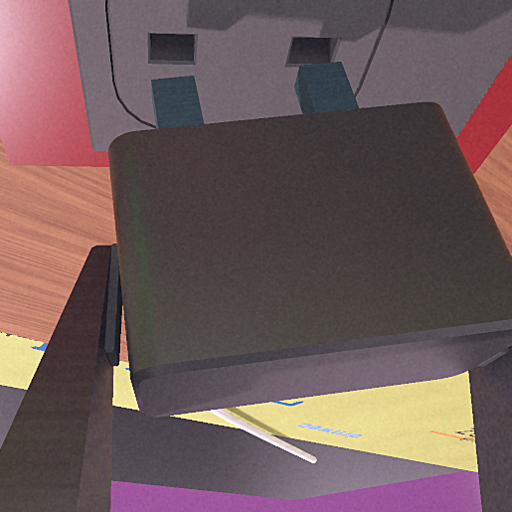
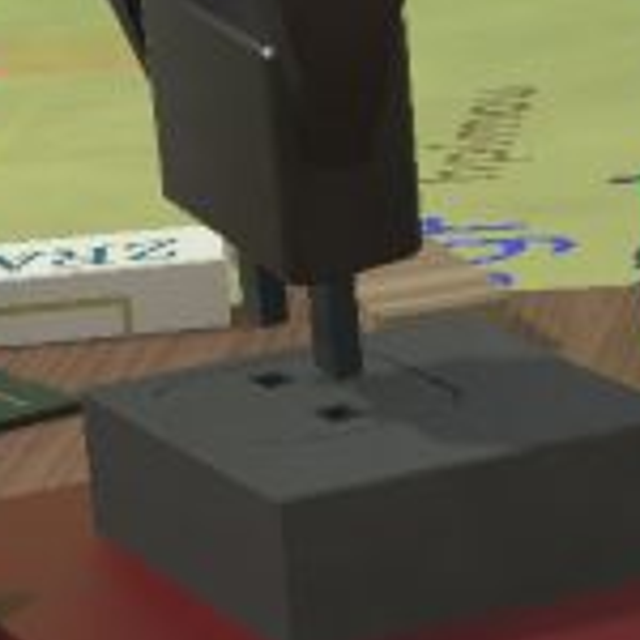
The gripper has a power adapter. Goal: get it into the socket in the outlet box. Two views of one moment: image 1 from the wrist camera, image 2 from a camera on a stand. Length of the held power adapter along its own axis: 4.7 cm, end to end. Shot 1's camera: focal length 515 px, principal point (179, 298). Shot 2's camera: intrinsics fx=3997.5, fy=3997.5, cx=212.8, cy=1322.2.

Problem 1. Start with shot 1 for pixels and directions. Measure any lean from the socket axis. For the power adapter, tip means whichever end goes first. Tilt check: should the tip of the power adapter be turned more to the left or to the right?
right
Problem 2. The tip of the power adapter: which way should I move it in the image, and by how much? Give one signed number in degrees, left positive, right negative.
-7°
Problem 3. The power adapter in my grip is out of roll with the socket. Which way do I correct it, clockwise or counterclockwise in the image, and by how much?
Clockwise, by 2°.
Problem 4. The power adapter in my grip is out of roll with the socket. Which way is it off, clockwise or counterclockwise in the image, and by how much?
Counterclockwise, by 2°.
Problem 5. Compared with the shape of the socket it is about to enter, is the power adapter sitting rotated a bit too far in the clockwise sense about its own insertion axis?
No
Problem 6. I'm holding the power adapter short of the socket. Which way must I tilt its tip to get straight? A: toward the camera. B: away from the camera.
B
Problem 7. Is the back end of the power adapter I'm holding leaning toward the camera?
No.
